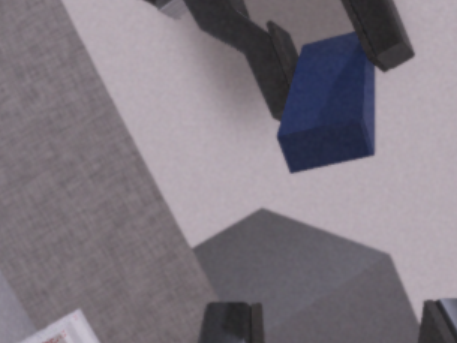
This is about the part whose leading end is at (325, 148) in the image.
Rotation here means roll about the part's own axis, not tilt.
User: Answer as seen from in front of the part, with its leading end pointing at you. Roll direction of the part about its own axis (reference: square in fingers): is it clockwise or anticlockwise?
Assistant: Clockwise
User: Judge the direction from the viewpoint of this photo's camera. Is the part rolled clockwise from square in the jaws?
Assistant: Yes
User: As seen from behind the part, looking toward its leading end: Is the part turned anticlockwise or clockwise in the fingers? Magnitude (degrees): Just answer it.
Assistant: 16.3 degrees anticlockwise
